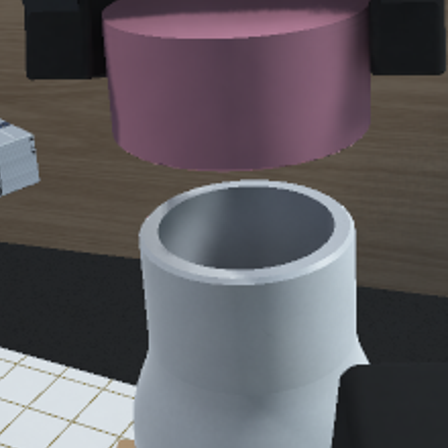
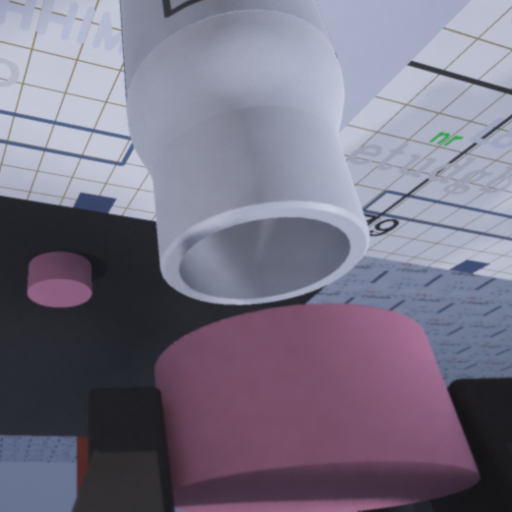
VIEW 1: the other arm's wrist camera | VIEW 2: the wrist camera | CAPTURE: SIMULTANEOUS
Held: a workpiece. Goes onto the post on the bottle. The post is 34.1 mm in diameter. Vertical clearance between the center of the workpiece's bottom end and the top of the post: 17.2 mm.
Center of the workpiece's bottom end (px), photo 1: (240,123)
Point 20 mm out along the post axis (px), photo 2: (285,380)
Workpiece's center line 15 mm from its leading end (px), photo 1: (235,27)
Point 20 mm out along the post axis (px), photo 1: (238,106)
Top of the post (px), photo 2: (262,263)
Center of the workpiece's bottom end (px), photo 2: (283,361)
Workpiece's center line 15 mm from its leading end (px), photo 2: (305,466)
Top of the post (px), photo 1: (245,224)
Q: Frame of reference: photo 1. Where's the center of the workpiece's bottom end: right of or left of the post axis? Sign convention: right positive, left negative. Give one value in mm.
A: 0.1
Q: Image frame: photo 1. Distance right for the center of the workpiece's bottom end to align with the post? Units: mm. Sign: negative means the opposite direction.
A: -0.1
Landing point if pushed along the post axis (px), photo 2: (262,262)
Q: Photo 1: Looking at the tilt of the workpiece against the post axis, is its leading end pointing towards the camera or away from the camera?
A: Towards
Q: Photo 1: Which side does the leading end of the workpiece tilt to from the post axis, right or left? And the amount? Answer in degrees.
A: 0°
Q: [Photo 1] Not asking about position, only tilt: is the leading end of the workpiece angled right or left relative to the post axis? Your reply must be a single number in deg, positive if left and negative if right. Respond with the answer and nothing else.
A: 0
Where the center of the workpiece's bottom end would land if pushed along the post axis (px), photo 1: (246,224)
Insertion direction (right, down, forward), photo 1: [0.07, 0.94, 0.35]
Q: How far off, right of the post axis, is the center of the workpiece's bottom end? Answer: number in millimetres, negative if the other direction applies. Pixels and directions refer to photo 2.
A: 0.1
